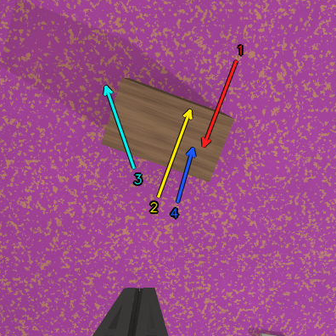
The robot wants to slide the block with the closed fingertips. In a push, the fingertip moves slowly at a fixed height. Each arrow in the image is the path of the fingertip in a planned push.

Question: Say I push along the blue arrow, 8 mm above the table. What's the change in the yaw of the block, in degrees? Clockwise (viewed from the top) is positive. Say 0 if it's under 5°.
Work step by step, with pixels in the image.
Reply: The push goes from (177, 201) to (192, 148).
In the image, it goes mostly up.
The center of mass is at (167, 127).
The push's line passes right of the center of mass.
Pushing up, right of the center of mass, turns it counterclockwise.
Answer: -26
